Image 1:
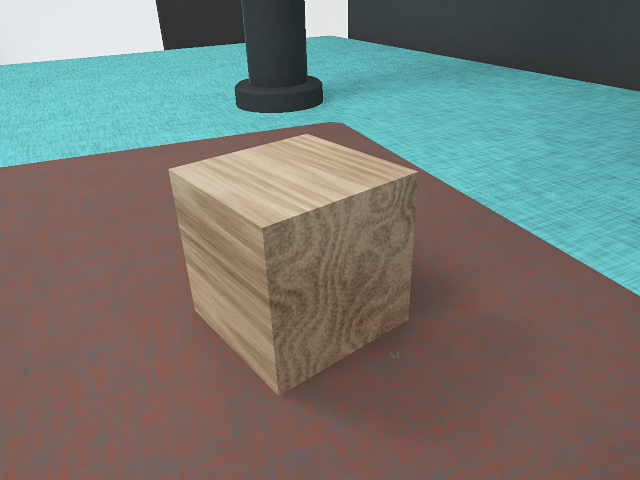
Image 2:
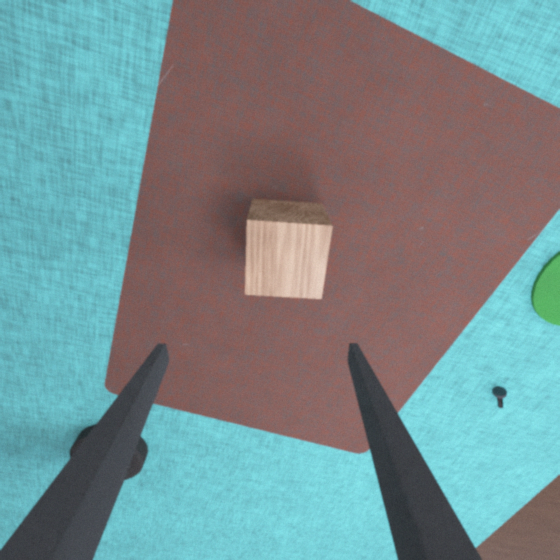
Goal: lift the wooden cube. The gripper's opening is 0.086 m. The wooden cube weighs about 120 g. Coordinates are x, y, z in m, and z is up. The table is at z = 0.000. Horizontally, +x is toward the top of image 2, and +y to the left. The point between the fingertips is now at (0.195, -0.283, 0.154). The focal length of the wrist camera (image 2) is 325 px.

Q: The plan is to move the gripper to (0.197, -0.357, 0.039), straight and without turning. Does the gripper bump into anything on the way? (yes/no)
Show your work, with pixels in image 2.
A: Path of the gripper's tip: (258, 351) to (359, 253)
Height above the table: 0.154 m to 0.039 m
After 0.114 m, a finger hits the wooden cube at (290, 269).
Answer: yes

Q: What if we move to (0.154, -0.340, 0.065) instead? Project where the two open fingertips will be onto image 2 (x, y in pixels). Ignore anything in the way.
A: (284, 317) and (394, 317)

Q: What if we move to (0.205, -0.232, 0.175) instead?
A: (23, 370) and (237, 369)

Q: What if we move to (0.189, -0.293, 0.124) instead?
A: (203, 325) and (355, 325)

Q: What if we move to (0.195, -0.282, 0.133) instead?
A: (178, 326) and (339, 325)

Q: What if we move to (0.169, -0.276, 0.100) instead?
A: (189, 329) and (319, 328)

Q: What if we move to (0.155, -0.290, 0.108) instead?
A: (210, 353) and (340, 353)

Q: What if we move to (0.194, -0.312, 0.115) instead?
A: (238, 309) and (385, 309)

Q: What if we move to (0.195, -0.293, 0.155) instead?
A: (188, 352) and (369, 352)
